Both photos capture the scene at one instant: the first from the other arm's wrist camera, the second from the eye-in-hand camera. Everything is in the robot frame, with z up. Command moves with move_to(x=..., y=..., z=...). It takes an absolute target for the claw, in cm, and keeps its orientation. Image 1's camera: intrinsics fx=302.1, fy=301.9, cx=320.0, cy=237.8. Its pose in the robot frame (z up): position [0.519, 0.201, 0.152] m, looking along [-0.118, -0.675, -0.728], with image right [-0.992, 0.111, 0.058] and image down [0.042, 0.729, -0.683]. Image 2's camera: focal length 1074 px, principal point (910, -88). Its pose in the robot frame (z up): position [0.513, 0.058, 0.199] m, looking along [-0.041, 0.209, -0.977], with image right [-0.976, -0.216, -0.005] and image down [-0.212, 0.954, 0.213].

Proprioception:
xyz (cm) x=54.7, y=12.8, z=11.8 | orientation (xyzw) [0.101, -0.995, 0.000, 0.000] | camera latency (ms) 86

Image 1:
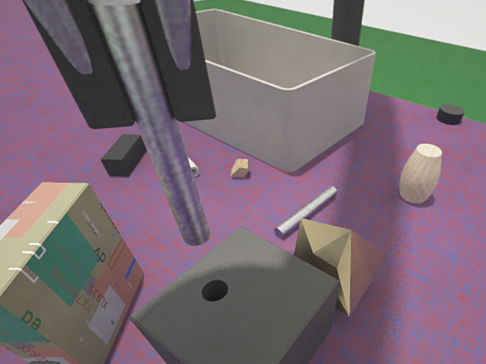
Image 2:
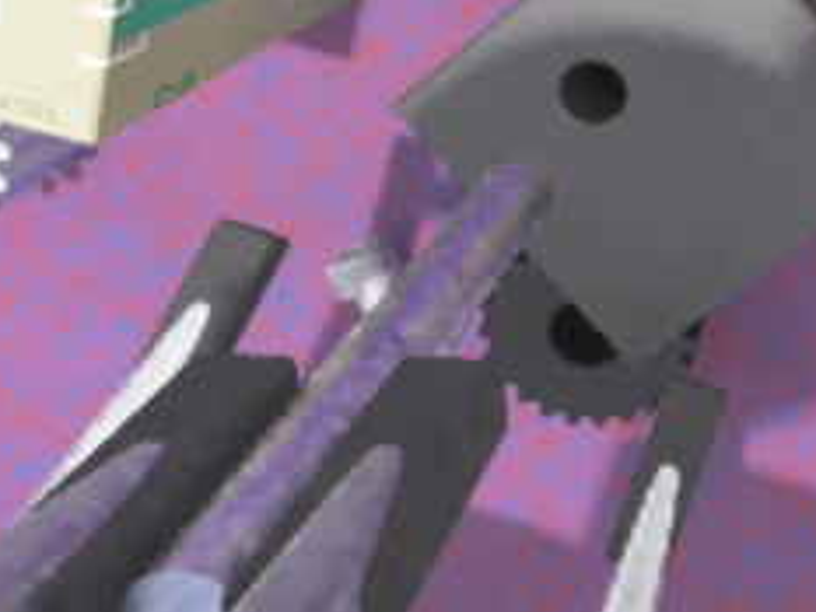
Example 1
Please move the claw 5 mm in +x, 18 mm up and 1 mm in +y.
move_to(x=55.2, y=12.9, z=13.6)

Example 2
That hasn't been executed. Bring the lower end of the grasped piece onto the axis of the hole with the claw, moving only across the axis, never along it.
move_to(x=54.7, y=12.8, z=11.8)
